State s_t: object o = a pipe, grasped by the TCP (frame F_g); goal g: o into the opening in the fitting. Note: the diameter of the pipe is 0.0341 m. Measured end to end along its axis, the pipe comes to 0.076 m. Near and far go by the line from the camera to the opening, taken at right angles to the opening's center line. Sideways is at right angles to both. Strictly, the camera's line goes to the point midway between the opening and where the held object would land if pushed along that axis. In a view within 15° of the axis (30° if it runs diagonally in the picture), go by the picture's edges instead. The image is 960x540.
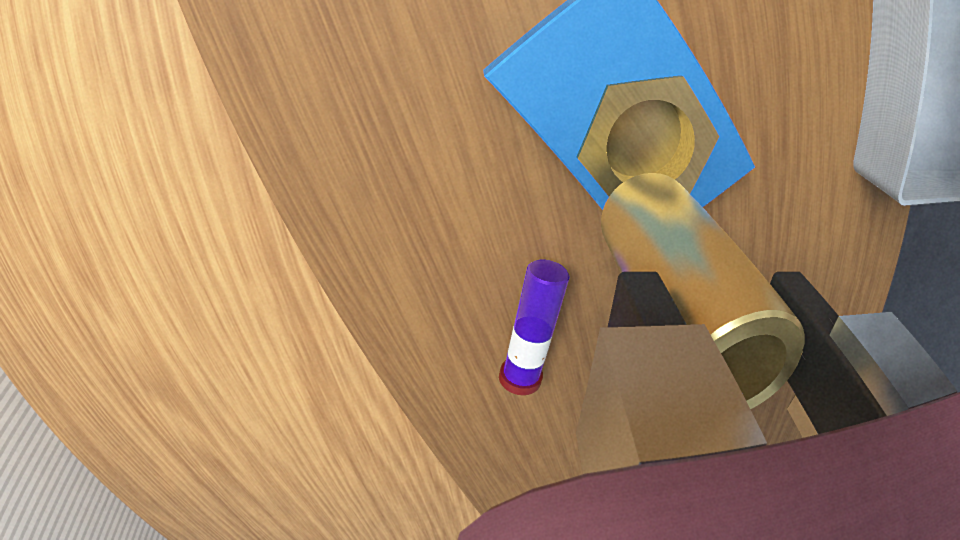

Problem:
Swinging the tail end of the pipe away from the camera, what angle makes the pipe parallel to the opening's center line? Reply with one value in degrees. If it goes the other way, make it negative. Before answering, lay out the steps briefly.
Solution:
If it were straight, the pipe would be seen about 35° from end-on
It's seen about 33° from end-on
Its tail end leans 35 - 33 = 2° closer to the camera, so its tip points farther from the camera
Answer: +2
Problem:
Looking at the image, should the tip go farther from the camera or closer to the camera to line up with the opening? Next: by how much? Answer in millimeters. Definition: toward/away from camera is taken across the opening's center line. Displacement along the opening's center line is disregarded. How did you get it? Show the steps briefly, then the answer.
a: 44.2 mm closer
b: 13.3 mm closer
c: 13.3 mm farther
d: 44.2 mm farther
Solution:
Tip at (647, 218), opening at (652, 146)
Gap along the axis ≈ 12.7 mm
Pushed straight in, it lands at (635, 202)
Its miss has a component of 31.4 px farther from the camera
Scale that way ≈ 2.36 px/mm
Offset = 31.4 / 2.36 = 13.3 mm
Answer: b
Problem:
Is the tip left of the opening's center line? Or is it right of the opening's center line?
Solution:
left
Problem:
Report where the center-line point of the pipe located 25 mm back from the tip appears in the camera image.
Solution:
(671, 254)
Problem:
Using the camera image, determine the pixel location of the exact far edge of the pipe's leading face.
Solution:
(671, 246)
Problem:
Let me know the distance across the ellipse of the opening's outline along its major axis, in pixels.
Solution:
93
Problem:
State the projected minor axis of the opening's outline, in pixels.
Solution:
84
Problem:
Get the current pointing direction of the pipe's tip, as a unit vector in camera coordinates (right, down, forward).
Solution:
[0.00, -0.54, 0.84]
